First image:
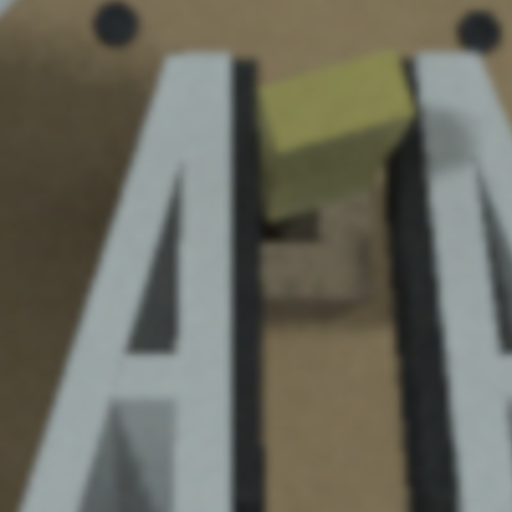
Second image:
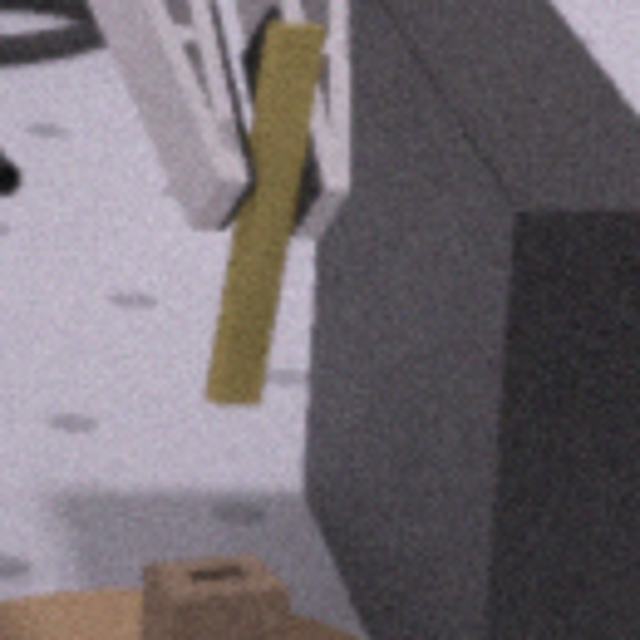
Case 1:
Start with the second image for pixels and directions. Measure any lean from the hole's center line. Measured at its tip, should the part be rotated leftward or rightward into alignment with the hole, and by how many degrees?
Rightward, 7°
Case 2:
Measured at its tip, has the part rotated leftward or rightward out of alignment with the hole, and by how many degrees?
Leftward, 7°
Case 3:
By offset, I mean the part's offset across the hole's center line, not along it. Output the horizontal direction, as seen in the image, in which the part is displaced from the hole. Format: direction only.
right
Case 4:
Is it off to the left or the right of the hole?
right
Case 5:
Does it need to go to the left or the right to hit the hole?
left
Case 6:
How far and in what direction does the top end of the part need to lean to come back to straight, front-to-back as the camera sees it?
7° toward the camera
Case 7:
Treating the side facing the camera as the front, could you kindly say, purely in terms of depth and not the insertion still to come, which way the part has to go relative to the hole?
Toward the front
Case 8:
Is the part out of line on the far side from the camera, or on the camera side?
On the far side from the camera, 1.3 mm.
